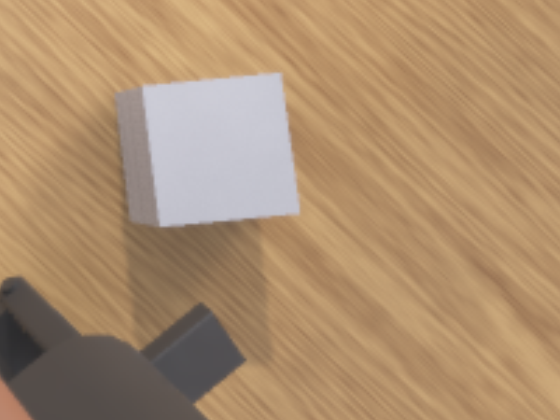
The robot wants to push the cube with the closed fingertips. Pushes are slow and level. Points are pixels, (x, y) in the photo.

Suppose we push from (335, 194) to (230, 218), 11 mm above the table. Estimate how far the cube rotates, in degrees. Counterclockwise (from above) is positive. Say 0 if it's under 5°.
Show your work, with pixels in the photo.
In the photo, it goes mostly left.
The center of mass is at (202, 150). Projected to the push's height, it's at (195, 150).
The push's line passes below the center of mass.
Pushing left, below the center of mass, turns it clockwise.
Answer: -46
